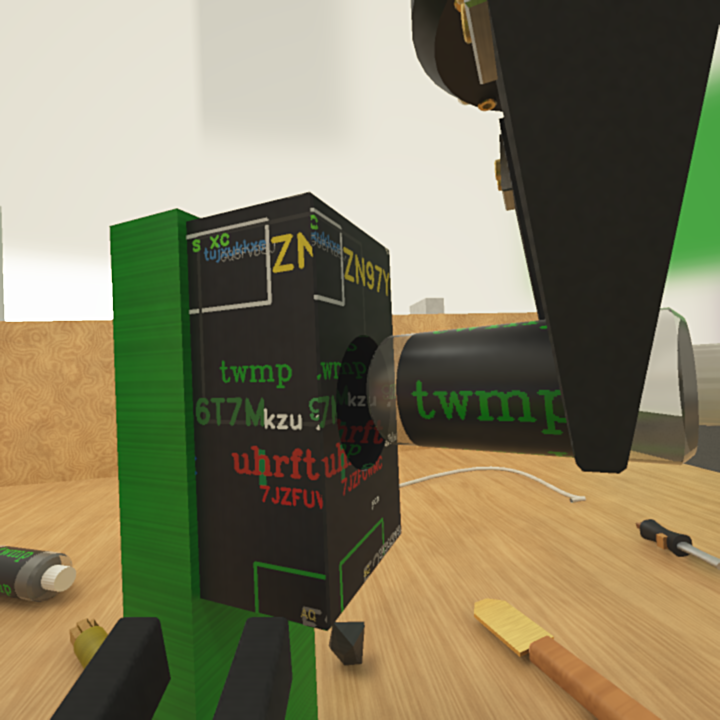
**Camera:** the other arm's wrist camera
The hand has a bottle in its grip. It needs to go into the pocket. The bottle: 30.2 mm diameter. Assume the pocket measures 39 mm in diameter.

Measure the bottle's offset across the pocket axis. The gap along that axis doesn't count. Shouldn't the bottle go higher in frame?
No

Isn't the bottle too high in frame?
Yes

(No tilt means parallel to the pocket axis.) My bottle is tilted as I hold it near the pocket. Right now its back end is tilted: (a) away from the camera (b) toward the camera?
b

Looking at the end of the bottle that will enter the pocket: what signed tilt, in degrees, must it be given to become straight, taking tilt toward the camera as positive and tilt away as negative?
10°

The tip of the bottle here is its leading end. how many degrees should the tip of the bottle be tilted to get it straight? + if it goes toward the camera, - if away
+10°

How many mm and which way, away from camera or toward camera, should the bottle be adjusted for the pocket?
1.6 mm away from the camera.

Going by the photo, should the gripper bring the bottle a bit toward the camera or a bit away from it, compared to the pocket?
A bit away from the camera, 1.6 mm.

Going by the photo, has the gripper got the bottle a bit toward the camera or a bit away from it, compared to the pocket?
A bit toward the camera, 1.6 mm.
